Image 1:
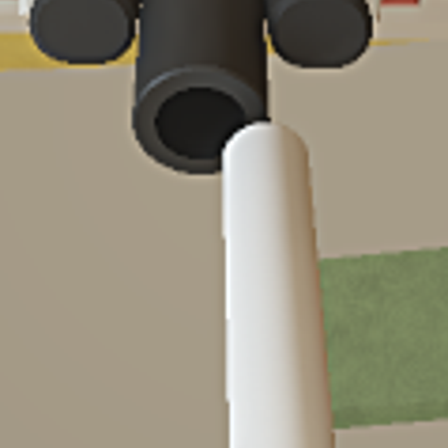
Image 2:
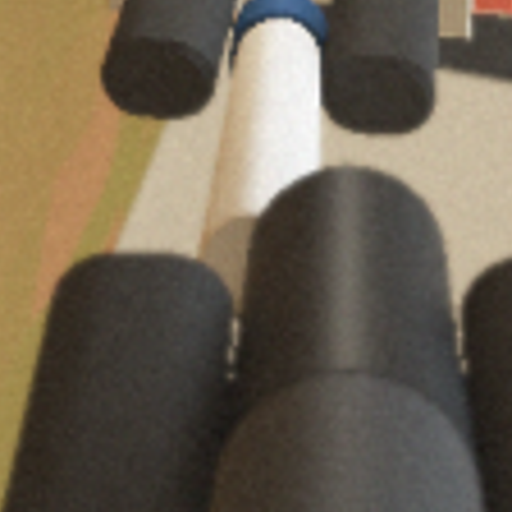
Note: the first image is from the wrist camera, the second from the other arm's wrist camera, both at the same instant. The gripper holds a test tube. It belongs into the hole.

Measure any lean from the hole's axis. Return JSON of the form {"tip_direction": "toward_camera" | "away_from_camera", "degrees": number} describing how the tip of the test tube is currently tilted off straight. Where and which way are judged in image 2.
{"tip_direction": "toward_camera", "degrees": 2}
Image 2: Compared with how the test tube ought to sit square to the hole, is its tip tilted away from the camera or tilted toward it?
Toward it
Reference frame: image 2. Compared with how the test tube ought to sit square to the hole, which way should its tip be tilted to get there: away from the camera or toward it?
Away from the camera
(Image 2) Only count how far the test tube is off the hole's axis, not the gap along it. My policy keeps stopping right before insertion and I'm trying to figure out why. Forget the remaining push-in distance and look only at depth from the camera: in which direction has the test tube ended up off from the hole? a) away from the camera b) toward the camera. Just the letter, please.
a
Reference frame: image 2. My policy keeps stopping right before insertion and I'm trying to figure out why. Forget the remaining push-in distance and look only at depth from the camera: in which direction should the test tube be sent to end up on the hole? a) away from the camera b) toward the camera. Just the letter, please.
b
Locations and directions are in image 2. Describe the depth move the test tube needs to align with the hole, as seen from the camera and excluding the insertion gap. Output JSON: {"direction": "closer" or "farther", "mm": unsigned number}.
{"direction": "closer", "mm": 2.3}
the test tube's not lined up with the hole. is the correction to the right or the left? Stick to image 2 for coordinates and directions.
to the right
